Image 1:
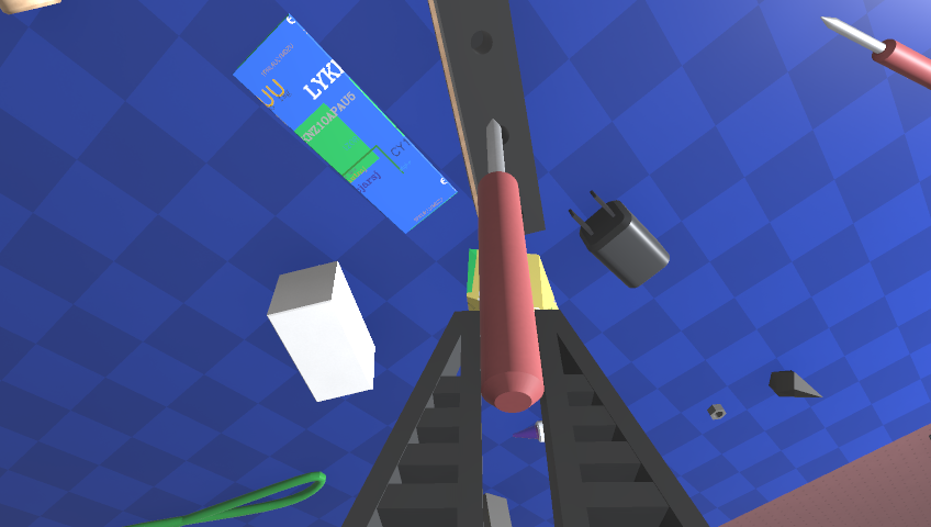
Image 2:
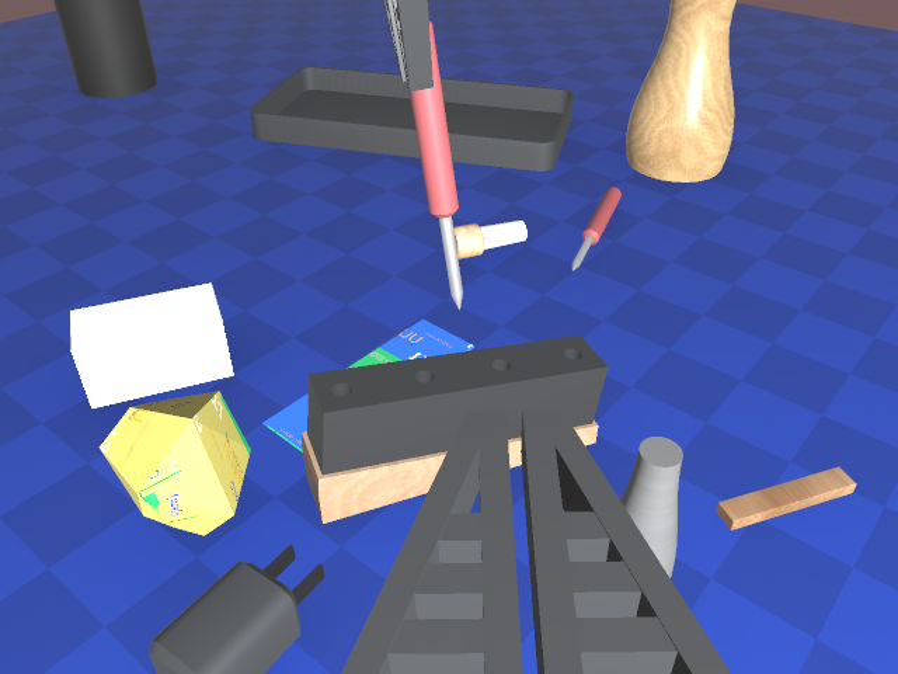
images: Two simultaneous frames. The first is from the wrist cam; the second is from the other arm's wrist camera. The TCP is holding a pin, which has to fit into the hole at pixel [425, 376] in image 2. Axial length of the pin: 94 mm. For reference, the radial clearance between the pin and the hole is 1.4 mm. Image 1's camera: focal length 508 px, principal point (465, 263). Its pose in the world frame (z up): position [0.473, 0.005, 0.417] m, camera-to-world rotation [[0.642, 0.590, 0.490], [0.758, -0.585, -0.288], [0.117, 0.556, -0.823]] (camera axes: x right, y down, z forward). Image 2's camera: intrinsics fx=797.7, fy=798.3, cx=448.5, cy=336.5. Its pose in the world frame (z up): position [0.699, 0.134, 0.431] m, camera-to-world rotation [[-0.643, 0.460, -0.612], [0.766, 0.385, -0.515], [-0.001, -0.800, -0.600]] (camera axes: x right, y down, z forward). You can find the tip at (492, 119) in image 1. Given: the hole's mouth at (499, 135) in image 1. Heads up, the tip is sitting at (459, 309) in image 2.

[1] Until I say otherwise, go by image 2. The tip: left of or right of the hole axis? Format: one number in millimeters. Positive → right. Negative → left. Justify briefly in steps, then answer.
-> Tip at (459, 309), hole at (425, 376)
Gap along the axis ≈ 24.4 mm
Pushed straight in, it lands at (451, 366)
Its miss has a component of 24.8 px right
Scale that way ≈ 2.82 px/mm
Offset = 24.8 / 2.82 = 8.8 mm
So: +8.8
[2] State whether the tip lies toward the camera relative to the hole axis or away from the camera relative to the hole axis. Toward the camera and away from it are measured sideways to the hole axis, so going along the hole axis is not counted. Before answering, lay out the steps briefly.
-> Image 2: tip at (459, 309), hole at (425, 376)
Image 1: tip at (492, 119), hole at (499, 135)
Let g be the gap along the axis, d the offset away from image 2's camera, and s the offset to the right in image 2
s ≈ 8.8 mm
In image 2 it looks 24.2 mm out along the axis: 0.8 g + 0.6 d - 0.01 s = 24.2
In image 1 it looks -4.8 mm out along the axis: 0.27 g - 0.7 d - 0.65 s = -4.8
Solving: g = 24.3 mm, d = 8.1 mm
So: Away
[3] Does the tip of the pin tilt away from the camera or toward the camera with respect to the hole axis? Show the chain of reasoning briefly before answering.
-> If it were straight, the pin would be seen about 58° from end-on
It's seen about 61° from end-on
Its tail end leans 61 - 58 = 3° away from the camera, so its tip points toward the camera
So: Toward
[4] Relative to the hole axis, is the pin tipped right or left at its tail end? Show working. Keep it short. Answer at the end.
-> Tip at (459, 309)
50 mm back along its center line: (437, 168)
If it were straight, that would be at (478, 171)
The difference has a component of 41.0 px left
At about 3.25 px/mm, that's 41.0 / 3.25 = 12.6 mm
Its tail end leans asin(12.6 / 50) = 15° that way, so its tip points right
So: Left
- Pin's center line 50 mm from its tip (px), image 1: (500, 223)
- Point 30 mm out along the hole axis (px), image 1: (515, 160)
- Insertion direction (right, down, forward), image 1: [-0.09, -0.46, 0.89]
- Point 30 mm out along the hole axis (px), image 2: (433, 304)
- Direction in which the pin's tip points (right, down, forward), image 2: [0.14, 0.85, 0.51]
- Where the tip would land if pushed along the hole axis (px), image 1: (482, 104)
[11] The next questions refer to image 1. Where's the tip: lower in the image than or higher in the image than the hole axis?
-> Higher
